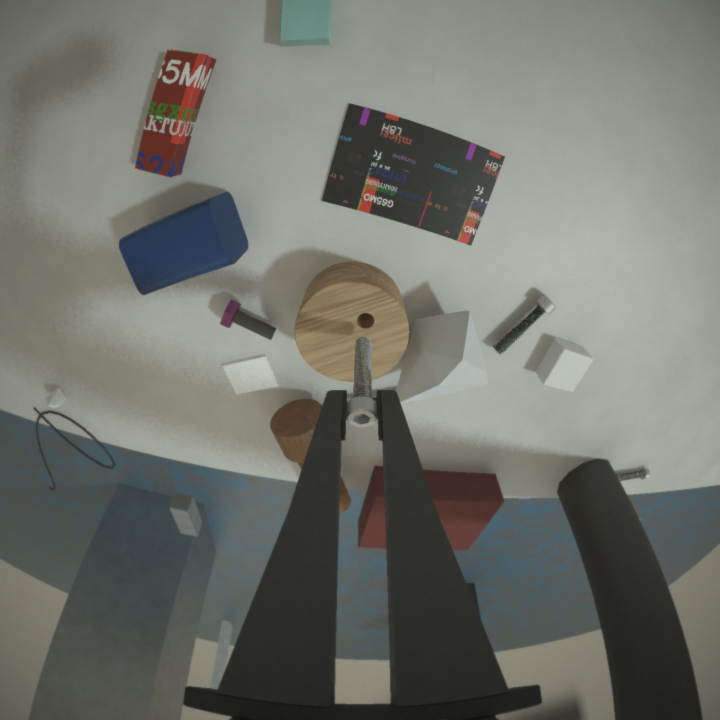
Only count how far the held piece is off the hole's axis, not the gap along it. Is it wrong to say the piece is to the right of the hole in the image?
Yes
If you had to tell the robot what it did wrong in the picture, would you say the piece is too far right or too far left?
I'd say it's too far left.
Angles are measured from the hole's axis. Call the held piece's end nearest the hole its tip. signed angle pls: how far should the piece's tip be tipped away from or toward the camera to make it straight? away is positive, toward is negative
+10°
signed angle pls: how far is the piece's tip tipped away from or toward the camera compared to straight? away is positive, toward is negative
-10°
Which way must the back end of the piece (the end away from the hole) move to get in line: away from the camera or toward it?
Toward it
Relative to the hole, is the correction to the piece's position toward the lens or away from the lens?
Toward the lens
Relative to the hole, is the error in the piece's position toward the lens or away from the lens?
Away from the lens
